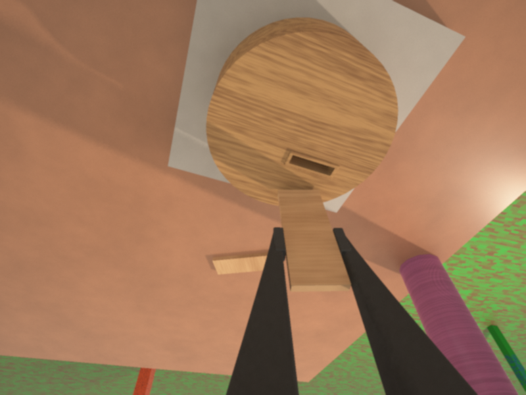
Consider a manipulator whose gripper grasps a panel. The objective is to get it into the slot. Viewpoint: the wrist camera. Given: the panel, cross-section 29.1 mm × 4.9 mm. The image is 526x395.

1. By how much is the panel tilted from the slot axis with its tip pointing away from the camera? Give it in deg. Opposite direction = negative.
4
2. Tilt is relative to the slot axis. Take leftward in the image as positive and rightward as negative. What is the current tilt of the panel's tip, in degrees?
3°
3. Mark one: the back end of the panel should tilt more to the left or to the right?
left
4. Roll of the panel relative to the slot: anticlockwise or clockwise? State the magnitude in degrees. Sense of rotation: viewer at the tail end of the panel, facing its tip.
Anticlockwise, 19 degrees
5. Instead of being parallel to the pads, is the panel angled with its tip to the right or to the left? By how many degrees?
Left, 1 degree
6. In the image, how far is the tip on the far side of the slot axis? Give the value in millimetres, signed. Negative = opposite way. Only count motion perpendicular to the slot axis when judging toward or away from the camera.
19.9
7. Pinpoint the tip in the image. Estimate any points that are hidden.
(298, 192)
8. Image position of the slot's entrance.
(312, 165)
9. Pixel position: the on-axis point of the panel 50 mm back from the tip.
(309, 242)
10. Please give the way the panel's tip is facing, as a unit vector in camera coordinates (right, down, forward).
[-0.03, -0.58, 0.81]
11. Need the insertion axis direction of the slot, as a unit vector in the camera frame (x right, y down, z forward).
[-0.01, -0.65, 0.76]
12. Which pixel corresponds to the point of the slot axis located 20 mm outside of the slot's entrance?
(316, 184)
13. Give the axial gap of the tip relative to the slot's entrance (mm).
0.7 mm
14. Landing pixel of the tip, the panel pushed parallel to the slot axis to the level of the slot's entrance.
(297, 191)
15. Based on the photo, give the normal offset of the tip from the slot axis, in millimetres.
23.8 mm
